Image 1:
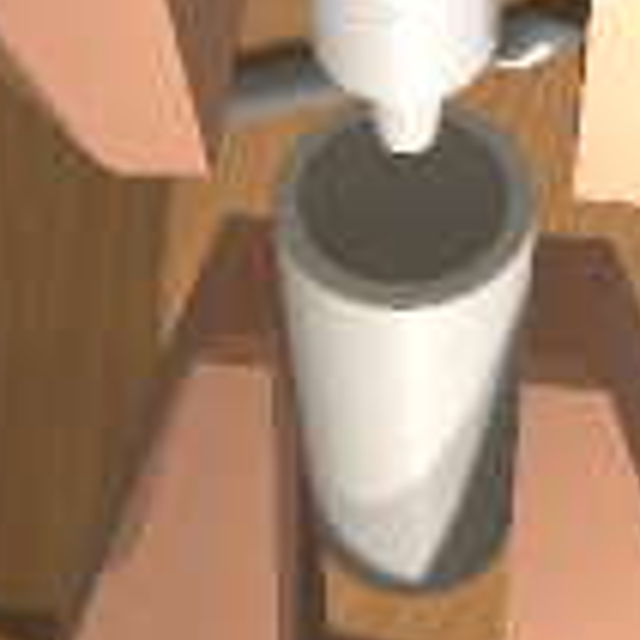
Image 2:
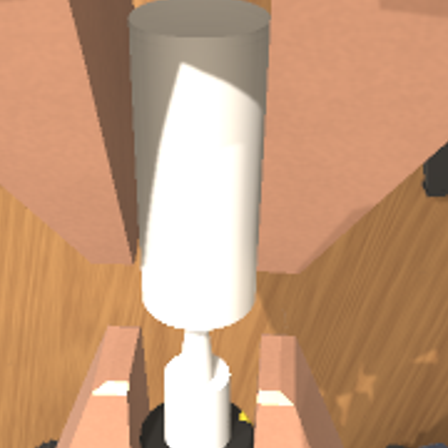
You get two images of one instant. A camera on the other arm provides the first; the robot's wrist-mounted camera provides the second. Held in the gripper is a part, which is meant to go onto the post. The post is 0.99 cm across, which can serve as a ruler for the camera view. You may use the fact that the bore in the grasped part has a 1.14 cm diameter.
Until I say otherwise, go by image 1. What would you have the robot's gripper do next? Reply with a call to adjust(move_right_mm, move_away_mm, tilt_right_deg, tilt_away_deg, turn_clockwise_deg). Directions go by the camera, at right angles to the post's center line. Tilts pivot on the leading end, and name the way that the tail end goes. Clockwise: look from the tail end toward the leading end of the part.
adjust(0.3, 0.1, 0, 0, 0)
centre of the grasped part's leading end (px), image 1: (403, 195)
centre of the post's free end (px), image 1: (406, 130)
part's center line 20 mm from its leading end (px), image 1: (409, 382)
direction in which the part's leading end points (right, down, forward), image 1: [-0.02, -0.30, -0.95]
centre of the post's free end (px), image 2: (197, 328)
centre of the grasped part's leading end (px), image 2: (199, 296)
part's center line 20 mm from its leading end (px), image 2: (199, 156)
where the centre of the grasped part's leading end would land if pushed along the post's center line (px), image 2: (199, 329)
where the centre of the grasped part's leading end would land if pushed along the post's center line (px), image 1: (401, 132)
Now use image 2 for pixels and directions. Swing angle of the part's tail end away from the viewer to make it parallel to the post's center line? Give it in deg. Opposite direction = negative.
0
